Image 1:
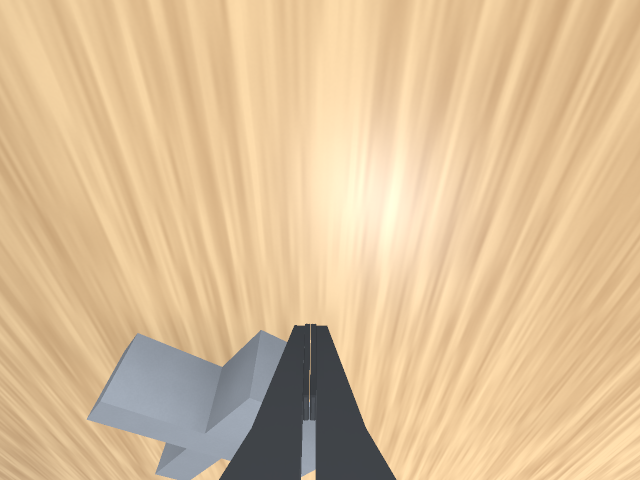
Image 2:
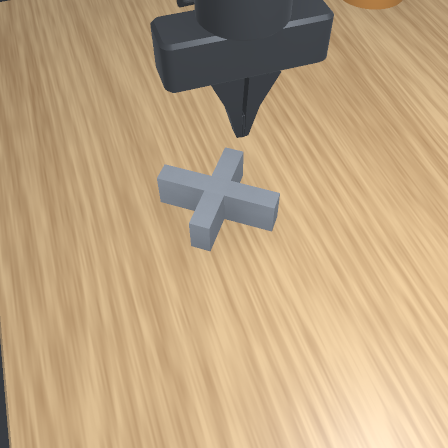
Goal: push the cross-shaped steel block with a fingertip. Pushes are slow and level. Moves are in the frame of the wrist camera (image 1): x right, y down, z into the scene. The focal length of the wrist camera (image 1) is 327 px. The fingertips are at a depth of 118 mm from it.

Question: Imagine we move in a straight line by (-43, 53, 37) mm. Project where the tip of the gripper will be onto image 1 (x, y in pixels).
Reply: (221, 424)

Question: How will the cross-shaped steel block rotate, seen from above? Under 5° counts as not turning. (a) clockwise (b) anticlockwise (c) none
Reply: c

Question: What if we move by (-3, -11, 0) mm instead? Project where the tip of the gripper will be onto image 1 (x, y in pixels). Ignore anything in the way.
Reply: (301, 305)
